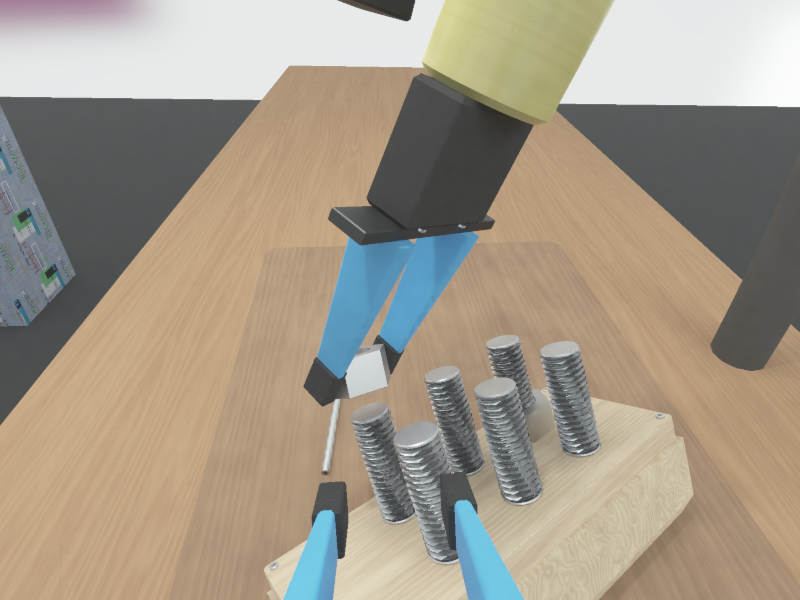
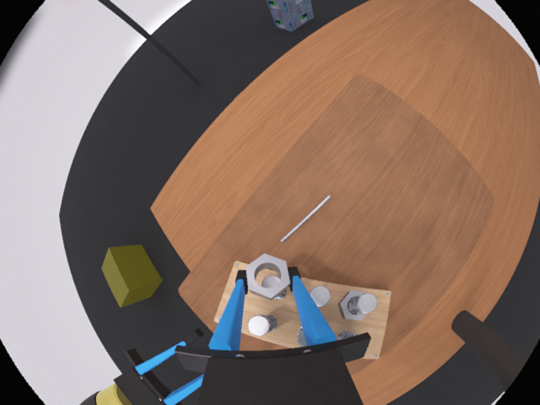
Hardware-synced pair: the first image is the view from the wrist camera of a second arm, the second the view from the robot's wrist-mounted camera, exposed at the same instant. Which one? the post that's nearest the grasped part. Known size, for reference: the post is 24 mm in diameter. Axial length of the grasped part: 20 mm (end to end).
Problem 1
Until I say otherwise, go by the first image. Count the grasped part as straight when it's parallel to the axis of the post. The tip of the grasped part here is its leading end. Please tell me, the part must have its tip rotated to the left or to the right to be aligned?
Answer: To the right.
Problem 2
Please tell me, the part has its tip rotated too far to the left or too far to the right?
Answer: Too far to the left.
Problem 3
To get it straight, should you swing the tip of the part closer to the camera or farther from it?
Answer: farther
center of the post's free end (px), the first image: (369, 411)
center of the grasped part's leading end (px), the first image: (356, 388)
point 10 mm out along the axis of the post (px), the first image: (364, 395)
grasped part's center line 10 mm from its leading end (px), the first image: (352, 371)
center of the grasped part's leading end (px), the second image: (267, 279)
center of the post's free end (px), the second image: (271, 284)
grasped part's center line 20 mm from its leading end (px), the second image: (267, 275)
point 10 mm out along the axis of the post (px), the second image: (270, 283)
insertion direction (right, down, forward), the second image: [0.16, 0.56, 0.82]
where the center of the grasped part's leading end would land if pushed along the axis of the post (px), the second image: (270, 282)
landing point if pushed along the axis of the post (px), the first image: (364, 412)
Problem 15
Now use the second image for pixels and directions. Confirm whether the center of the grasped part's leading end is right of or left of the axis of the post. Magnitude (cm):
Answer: left, 0.1 cm
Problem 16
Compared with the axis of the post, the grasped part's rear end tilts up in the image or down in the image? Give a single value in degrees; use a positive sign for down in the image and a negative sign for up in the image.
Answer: -2
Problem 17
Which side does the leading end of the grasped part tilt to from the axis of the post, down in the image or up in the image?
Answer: down
